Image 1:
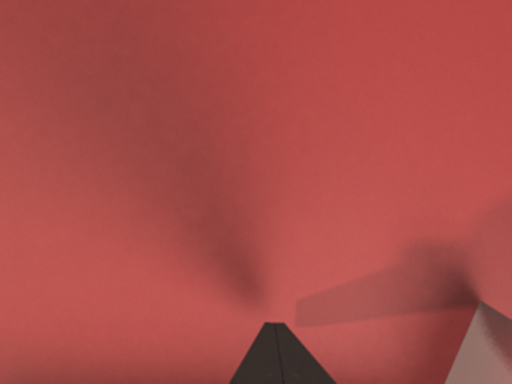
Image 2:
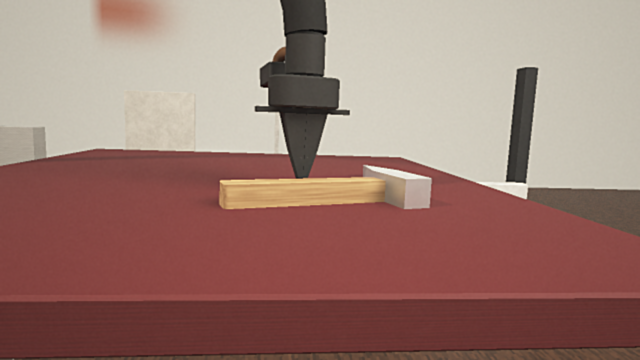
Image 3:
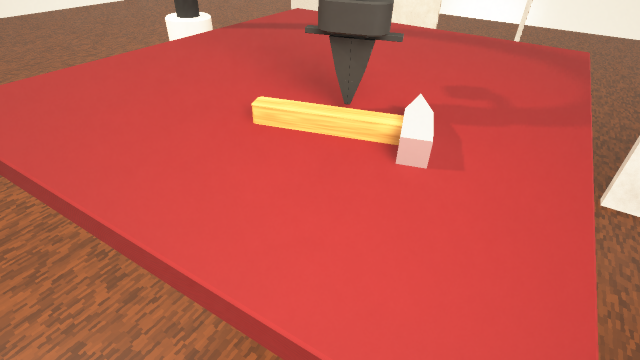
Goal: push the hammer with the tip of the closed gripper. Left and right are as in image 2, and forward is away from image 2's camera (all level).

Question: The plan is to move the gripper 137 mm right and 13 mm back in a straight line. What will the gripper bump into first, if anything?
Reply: The hammer
